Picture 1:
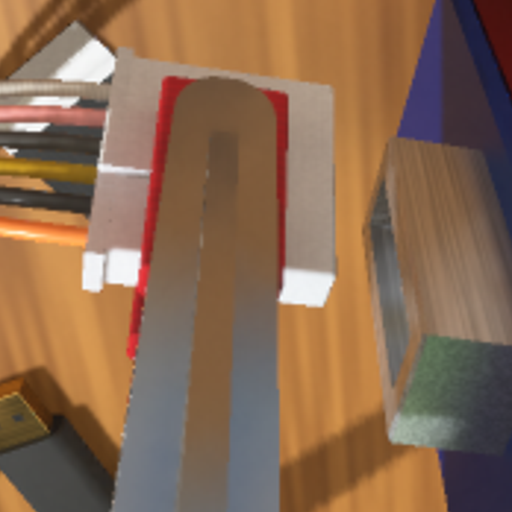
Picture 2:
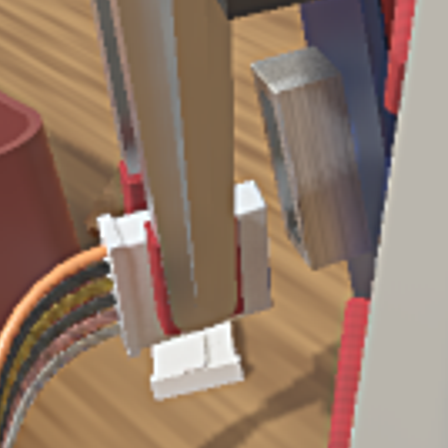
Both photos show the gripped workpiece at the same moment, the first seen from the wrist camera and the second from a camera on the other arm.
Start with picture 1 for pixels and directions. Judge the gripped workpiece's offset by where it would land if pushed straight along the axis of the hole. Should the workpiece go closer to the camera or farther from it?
Closer
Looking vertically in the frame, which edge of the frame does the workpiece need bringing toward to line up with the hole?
The bottom edge
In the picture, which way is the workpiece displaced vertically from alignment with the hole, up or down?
Up
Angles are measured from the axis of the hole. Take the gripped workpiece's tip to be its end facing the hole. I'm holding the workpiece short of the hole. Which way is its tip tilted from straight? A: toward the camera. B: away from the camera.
B
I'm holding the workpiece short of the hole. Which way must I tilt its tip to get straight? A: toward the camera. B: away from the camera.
A
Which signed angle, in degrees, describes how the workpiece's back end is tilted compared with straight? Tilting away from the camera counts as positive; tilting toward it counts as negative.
-2°
